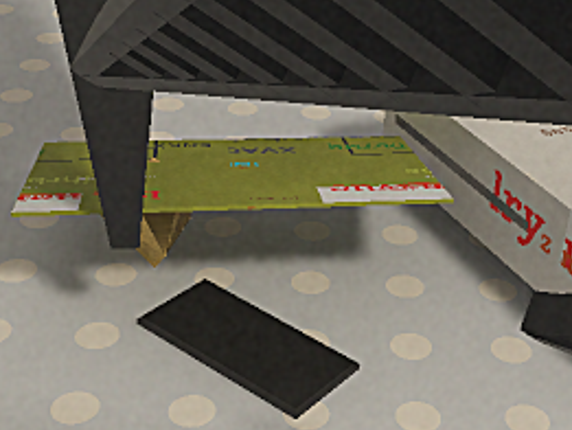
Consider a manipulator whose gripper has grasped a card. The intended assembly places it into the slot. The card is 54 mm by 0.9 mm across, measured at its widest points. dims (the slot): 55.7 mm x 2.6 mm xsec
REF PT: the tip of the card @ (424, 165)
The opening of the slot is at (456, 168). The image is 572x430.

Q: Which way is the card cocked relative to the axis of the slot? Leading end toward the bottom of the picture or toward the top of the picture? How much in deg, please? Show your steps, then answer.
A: Leading end at (424, 165)
50 mm back along its center line: (202, 171)
If it were straight, that would be at (220, 210)
The difference has a component of 44.1 px toward the top of the picture
At about 4.72 px/mm, that's 44.1 / 4.72 = 9.3 mm
Its rear end leans asin(9.3 / 50) = 11° that way, so its leading end points toward the bottom of the picture
Answer: 11° down
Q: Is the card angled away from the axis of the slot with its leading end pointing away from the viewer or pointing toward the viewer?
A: toward
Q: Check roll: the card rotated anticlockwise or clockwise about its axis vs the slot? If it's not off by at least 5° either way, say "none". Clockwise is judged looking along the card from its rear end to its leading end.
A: anticlockwise
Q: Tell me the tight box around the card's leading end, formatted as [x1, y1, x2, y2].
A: [401, 137, 452, 200]
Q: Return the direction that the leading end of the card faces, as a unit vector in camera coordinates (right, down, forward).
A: [0.98, -0.03, 0.21]
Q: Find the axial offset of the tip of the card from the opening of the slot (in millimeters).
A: 9.2
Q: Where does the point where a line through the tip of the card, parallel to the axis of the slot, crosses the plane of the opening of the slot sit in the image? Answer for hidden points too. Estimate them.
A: (457, 158)
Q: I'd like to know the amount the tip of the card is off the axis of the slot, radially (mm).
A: 2.6
